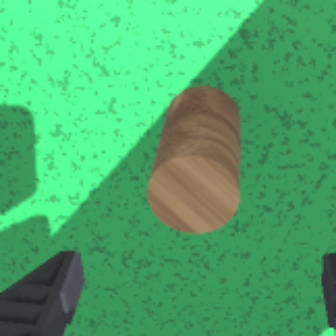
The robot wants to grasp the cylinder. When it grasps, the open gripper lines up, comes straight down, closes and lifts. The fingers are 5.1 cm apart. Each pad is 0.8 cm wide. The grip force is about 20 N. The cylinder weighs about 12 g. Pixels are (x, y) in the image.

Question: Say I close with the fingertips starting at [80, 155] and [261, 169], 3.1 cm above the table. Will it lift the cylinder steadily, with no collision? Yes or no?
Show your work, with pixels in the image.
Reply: Way in: clear.
The fingers overlap it by 1.6 cm from their tips.
Width at the pads: 2.3 cm
Once gripped, the pads press on it head-on.
Weight: about 12 g
Center of mass: [198, 153], 0.0 cm horizontally from the middle of where it's gripped
The pads can hold that.
Answer: Yes
